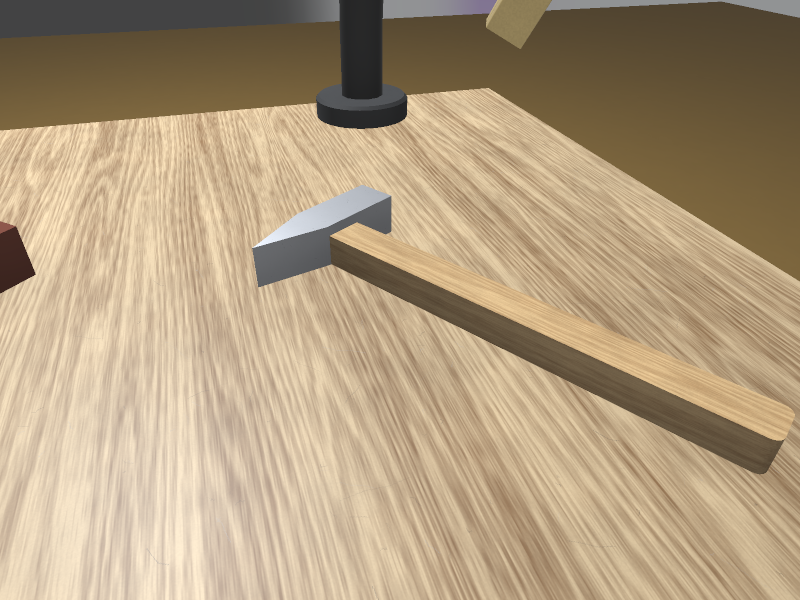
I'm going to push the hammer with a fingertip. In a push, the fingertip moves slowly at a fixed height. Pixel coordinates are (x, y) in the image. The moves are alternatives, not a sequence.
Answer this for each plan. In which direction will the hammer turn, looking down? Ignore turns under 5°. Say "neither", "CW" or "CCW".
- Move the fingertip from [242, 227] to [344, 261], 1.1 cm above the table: CCW
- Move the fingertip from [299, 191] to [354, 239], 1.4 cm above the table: neither
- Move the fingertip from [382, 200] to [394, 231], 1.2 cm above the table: CW
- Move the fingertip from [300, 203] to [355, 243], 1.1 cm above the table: neither
